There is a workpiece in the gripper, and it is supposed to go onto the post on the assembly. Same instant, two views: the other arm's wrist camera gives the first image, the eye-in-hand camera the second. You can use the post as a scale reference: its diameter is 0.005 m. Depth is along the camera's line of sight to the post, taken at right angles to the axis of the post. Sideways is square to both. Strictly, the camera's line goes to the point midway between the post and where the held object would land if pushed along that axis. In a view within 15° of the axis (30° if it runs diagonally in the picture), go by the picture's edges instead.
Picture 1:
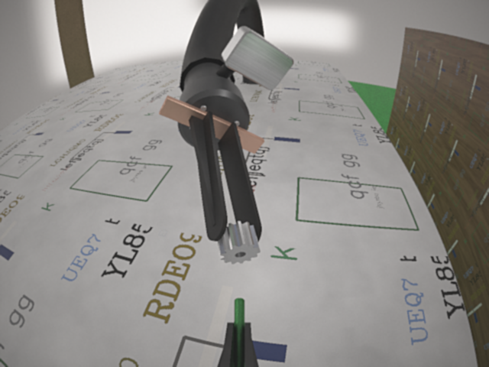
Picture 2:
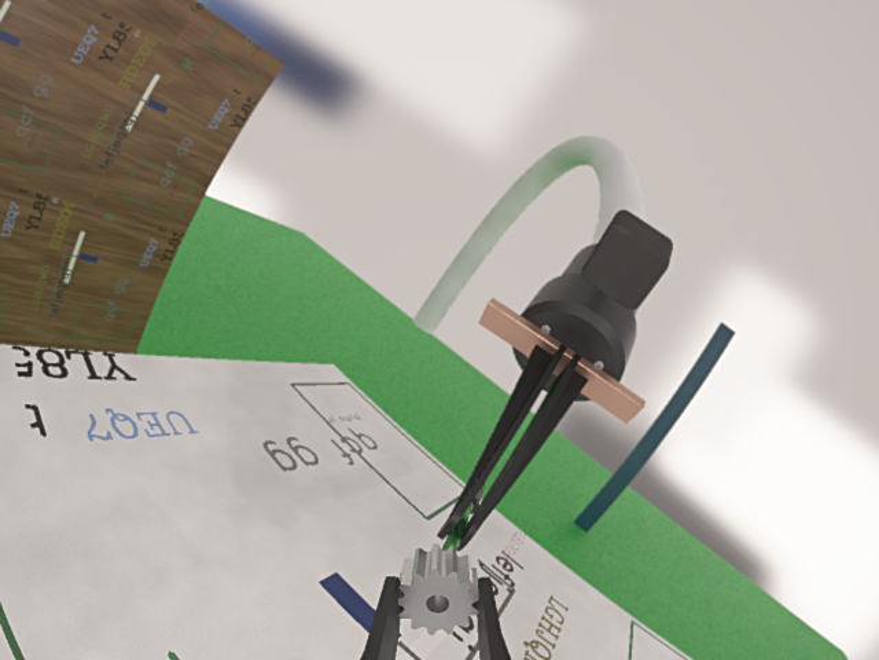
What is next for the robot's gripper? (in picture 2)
Tilt the workpiece's back end 10 degrees to the left and 3 degrees toward the viewer, pivoting on its leading end. Move the workpiece 2 mm away from the viewer. Then guide it straight on.
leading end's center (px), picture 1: [240, 254]
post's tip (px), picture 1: [239, 298]
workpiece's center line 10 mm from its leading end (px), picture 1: [237, 239]
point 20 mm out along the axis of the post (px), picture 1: [239, 263]
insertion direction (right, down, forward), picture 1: [0.00, 0.72, -0.69]
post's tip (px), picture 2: [448, 551]
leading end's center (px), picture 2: [438, 576]
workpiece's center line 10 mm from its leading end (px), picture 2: [437, 595]
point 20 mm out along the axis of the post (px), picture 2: [438, 575]
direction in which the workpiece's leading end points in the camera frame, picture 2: [0.02, 0.00, 1.00]
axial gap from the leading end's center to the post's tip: 24 mm
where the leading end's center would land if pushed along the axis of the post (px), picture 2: [451, 547]
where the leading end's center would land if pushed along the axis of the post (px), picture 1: [240, 297]
